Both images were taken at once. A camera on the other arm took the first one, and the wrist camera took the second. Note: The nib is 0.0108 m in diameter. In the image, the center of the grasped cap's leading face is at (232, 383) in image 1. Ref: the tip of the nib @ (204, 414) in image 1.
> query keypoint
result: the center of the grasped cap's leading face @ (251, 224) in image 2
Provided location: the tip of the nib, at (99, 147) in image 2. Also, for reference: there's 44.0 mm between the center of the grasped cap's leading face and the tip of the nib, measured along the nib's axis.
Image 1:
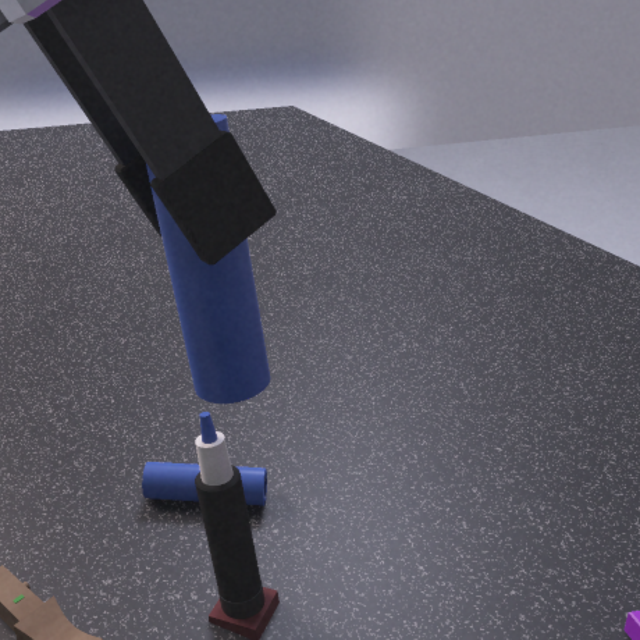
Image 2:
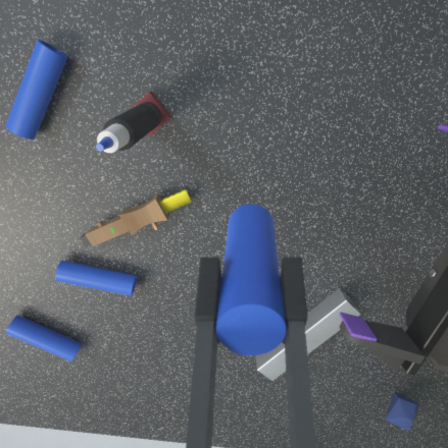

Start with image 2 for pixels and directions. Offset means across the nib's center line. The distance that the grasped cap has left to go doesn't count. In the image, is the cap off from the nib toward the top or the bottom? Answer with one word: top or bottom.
bottom
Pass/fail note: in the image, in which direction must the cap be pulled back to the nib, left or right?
Left
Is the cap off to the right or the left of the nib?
It's off to the right.
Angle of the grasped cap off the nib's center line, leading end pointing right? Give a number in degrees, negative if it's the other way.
-2
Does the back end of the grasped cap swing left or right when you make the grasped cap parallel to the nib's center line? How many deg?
Left, 2°
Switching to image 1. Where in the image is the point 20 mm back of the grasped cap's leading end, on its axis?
(215, 295)
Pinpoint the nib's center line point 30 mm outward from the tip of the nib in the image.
(187, 329)
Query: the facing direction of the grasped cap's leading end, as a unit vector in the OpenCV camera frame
[0.18, 0.91, 0.37]
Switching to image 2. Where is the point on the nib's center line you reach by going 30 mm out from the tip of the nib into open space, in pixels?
(67, 168)
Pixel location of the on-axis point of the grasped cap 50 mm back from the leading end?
(251, 320)
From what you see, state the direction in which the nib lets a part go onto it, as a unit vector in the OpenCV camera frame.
[0.04, -0.52, 0.85]
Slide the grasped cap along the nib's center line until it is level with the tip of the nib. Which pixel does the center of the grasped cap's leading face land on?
(254, 182)
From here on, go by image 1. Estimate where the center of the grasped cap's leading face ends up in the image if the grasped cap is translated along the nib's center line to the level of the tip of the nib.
(264, 554)
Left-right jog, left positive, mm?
8.4 mm
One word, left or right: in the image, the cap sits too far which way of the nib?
right
